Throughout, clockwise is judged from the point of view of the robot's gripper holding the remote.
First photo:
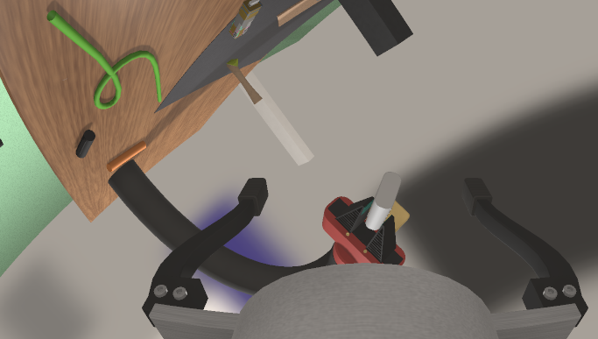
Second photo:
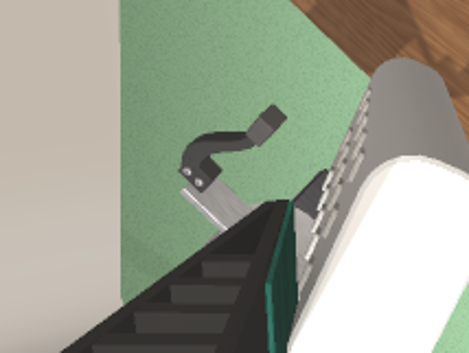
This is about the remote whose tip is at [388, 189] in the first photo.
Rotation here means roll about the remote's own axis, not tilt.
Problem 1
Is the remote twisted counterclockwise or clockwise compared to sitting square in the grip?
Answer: Clockwise
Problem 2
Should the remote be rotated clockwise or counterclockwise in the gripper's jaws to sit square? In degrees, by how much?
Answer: Counterclockwise, 24 degrees
